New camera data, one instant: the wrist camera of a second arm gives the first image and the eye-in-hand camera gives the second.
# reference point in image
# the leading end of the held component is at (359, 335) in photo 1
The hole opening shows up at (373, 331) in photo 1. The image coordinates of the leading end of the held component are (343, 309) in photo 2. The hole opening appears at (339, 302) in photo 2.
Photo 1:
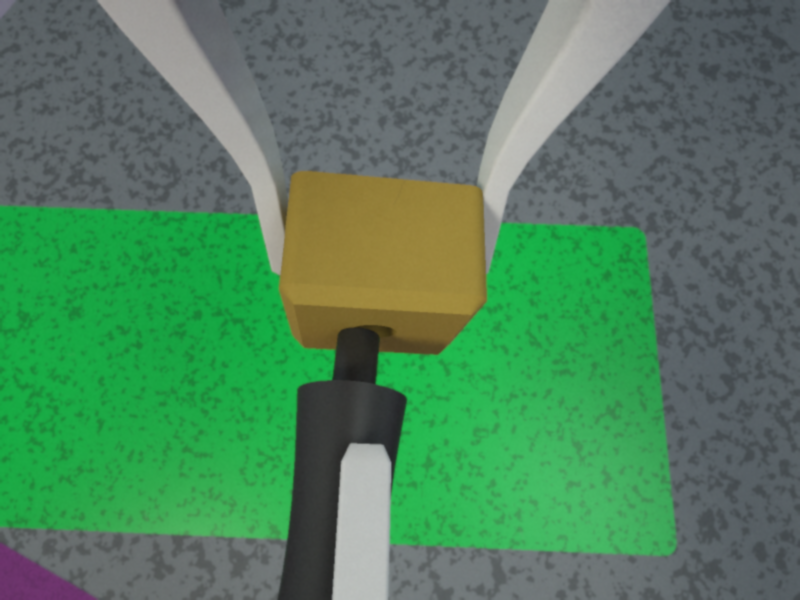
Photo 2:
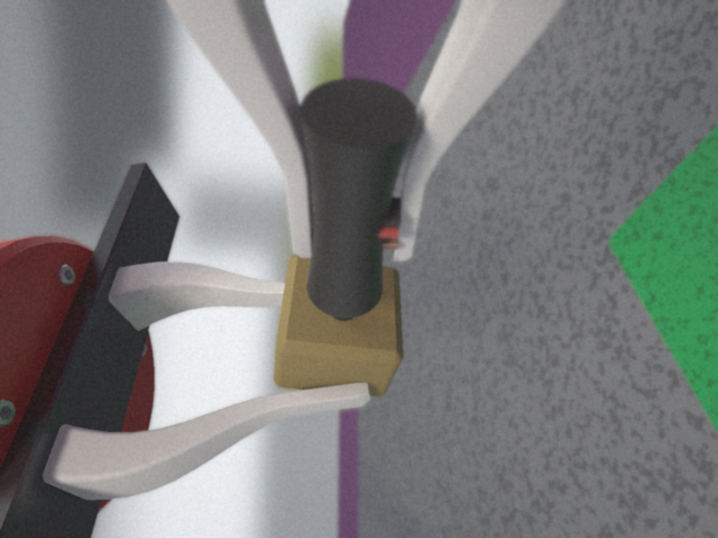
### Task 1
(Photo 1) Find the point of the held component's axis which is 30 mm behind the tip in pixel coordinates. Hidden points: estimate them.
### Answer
(332, 585)
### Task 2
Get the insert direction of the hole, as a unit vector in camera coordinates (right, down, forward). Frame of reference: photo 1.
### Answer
[0.02, -0.94, 0.33]
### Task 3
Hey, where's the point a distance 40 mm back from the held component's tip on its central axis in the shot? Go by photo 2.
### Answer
(355, 149)
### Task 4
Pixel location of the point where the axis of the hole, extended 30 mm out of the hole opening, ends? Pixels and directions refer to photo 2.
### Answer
(366, 191)
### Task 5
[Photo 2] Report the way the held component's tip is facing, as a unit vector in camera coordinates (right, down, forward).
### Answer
[-0.07, 0.60, 0.80]
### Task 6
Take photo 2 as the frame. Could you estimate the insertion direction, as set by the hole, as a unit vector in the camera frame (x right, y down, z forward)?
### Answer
[-0.17, 0.63, 0.76]
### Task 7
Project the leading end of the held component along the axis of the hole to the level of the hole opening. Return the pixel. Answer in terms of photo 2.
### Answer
(342, 310)
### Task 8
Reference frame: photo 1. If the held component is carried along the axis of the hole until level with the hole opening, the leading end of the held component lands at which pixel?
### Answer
(359, 332)
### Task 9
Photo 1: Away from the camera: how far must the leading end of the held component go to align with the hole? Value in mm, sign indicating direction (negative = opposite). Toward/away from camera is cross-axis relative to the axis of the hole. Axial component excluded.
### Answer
-1
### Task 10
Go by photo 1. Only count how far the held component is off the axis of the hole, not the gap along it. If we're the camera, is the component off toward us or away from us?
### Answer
away from us
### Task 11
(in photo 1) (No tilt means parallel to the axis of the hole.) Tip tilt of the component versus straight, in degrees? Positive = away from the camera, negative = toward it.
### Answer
+6°
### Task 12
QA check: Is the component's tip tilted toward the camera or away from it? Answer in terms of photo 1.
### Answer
The tip is tilted 6° away from the camera.
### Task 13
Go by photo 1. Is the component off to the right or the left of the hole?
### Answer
It's off to the left.
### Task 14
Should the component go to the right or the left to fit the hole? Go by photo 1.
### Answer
It should go to the right.
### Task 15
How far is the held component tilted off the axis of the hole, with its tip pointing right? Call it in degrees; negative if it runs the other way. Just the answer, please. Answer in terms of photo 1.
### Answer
3
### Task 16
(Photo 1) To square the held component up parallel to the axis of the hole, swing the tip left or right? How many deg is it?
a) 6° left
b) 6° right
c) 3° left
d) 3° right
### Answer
c
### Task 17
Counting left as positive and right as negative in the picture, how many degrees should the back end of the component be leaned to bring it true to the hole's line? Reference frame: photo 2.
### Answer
-5°
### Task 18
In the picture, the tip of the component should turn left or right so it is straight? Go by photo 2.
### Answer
left
